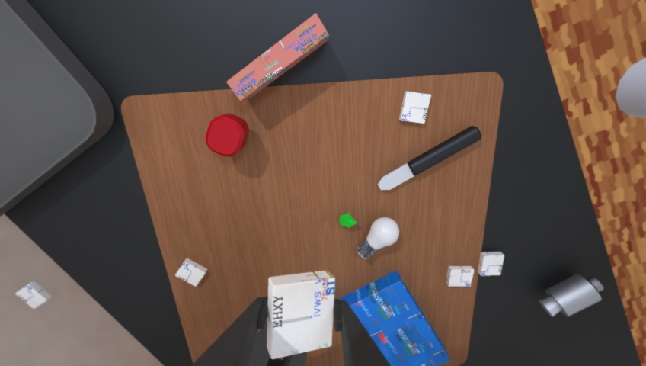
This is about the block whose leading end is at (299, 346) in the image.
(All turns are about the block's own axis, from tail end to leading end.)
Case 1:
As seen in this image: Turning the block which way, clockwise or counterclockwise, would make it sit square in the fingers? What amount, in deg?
20.7 degrees clockwise

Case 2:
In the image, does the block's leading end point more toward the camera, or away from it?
away
